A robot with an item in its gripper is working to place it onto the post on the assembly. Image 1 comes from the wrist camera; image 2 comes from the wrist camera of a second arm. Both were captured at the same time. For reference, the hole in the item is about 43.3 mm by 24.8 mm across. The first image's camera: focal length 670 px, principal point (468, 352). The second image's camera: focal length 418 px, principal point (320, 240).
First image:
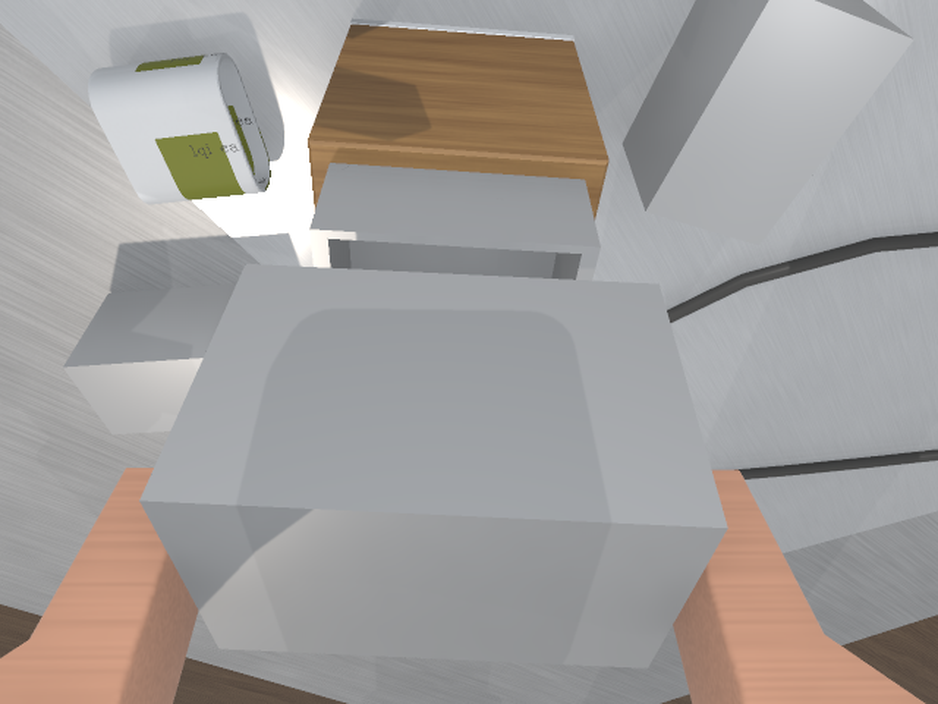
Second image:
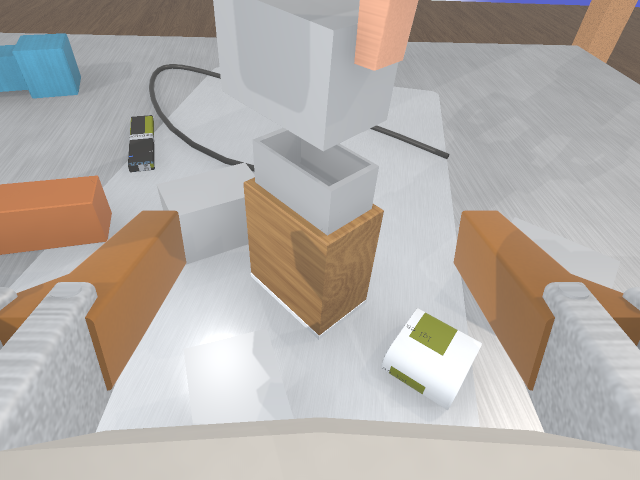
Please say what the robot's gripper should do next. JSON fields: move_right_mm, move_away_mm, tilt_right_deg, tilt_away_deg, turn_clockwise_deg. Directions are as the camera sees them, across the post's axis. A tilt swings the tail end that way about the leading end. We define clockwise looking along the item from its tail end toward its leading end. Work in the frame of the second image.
{"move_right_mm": 4.6, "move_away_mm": 4.5, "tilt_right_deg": -1, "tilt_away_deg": 1, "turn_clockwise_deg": 2}
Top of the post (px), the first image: (452, 301)
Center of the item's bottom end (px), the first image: (450, 361)
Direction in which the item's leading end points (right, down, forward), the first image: [0.03, -0.69, 0.72]
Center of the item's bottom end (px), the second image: (302, 106)
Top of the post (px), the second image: (314, 152)
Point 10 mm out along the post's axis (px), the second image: (315, 127)
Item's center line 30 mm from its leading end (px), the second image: (306, 4)
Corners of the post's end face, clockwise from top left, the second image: (252, 139), (300, 121), (379, 166), (331, 191)
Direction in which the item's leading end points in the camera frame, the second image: [-0.07, 0.72, 0.69]
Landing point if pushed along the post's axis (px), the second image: (301, 158)
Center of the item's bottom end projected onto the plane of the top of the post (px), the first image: (453, 268)
